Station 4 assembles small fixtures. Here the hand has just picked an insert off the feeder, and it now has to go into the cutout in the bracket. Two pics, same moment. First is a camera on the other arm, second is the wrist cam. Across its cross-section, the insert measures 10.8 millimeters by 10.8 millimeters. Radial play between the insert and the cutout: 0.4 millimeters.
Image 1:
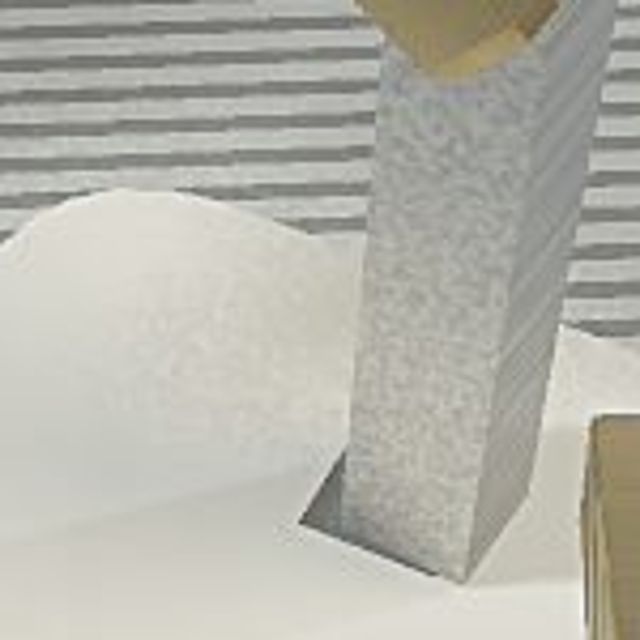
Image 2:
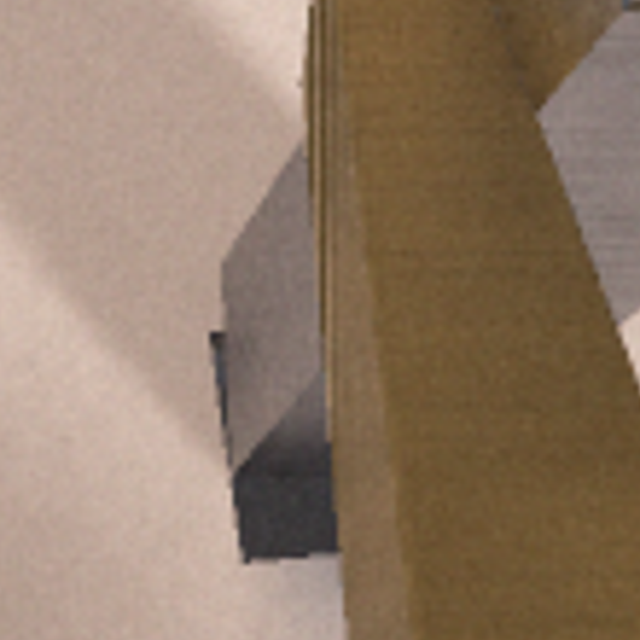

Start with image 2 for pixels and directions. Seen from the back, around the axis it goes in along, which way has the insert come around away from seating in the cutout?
Clockwise

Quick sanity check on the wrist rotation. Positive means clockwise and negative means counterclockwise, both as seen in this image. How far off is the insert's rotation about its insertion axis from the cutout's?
6°

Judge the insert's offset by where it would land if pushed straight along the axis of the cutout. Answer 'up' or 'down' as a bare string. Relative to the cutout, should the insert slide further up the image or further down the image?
down
